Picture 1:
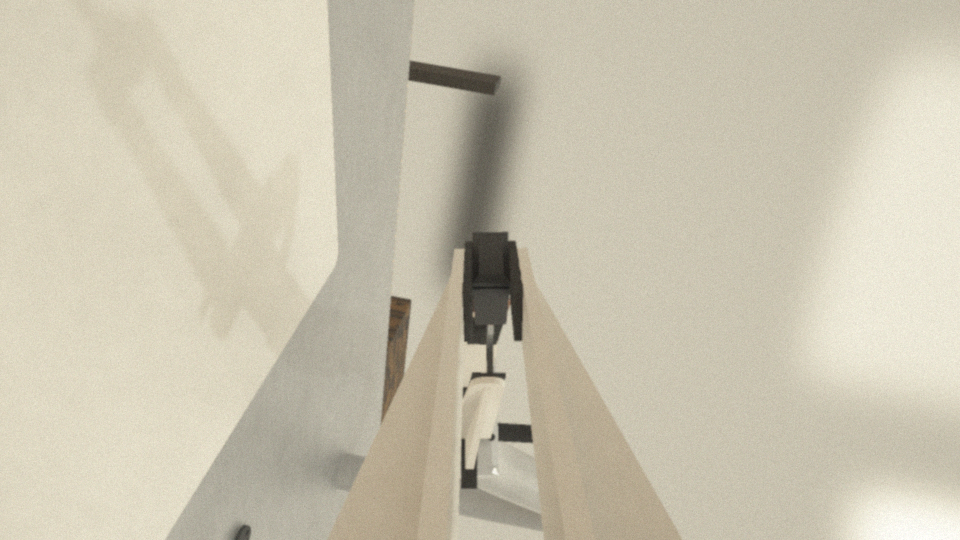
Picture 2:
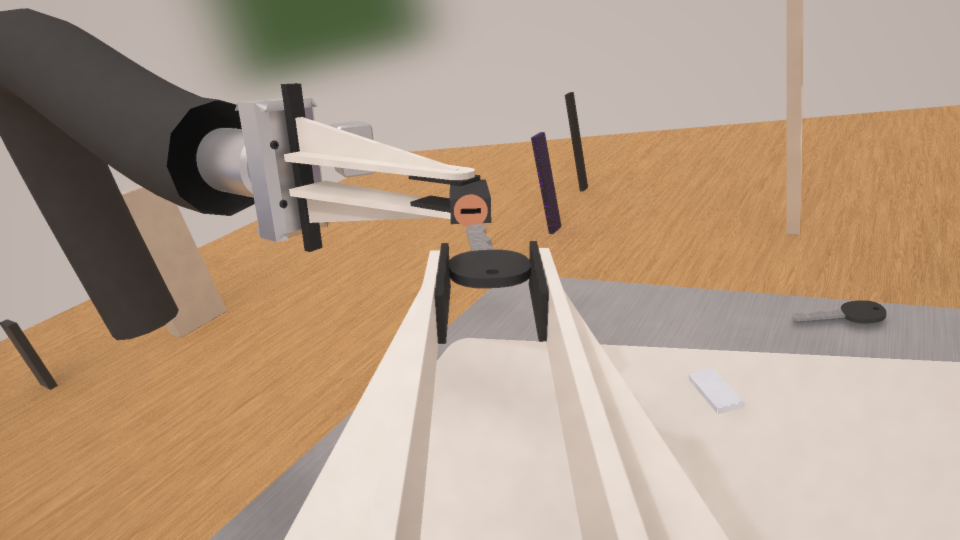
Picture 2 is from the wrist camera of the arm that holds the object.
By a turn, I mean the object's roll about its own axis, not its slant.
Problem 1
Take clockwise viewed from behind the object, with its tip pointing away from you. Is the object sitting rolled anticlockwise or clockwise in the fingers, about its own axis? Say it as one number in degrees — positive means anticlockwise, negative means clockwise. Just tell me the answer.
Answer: 0
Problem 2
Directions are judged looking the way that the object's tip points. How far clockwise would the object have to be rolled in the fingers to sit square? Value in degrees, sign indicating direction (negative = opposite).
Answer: 0
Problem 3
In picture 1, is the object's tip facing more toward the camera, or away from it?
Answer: toward
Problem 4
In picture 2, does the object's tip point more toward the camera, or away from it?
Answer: away
